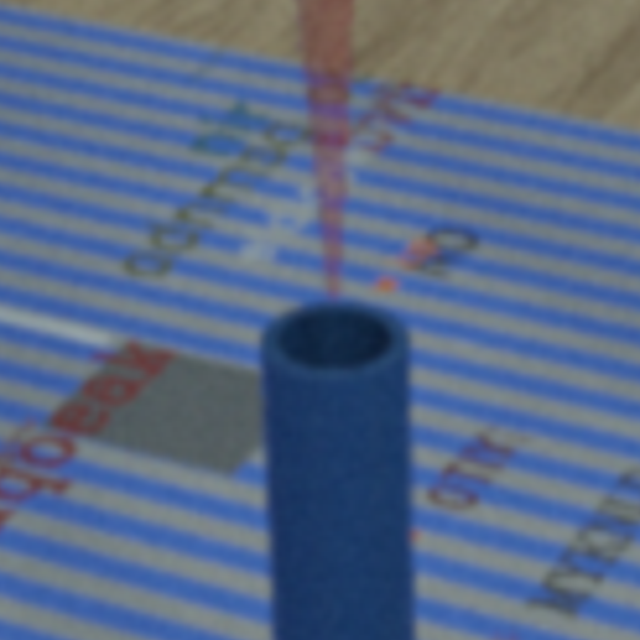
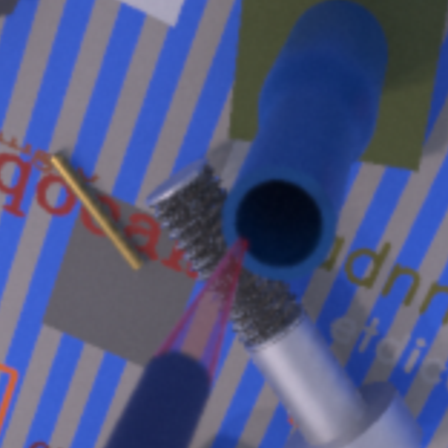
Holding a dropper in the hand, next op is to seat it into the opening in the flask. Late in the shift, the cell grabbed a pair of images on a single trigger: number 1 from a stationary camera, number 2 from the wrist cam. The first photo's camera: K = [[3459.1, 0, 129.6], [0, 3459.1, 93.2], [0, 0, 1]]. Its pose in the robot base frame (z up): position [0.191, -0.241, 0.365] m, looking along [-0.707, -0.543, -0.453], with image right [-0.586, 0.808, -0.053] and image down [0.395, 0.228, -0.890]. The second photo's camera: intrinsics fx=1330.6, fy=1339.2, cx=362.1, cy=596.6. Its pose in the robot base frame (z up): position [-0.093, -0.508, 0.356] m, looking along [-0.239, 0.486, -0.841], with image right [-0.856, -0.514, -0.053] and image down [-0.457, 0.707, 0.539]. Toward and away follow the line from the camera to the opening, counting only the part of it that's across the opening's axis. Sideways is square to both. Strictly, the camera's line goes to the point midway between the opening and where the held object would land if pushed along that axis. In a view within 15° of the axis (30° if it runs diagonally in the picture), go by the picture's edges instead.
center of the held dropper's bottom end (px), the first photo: (333, 295)
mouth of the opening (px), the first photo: (334, 339)
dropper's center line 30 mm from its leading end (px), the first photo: (326, 70)
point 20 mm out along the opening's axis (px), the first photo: (330, 193)
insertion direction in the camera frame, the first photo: [0.05, 0.89, 0.45]
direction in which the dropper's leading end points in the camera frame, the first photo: [0.05, 0.88, 0.47]
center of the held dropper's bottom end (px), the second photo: (241, 243)
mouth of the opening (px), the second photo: (279, 224)
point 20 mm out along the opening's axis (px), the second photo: (264, 266)
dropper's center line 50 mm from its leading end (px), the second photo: (180, 375)
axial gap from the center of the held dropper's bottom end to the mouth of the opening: 0.0090 m
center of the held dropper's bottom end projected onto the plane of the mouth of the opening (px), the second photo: (248, 225)
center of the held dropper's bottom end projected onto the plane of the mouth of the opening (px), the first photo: (335, 360)
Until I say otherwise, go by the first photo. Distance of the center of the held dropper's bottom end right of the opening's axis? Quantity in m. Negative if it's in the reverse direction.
0.0000
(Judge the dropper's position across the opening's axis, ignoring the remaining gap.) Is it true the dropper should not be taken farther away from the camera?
No
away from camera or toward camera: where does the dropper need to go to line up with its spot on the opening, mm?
away from camera, 4.9 mm
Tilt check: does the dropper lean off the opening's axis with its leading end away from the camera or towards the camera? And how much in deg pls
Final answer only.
away, 1°
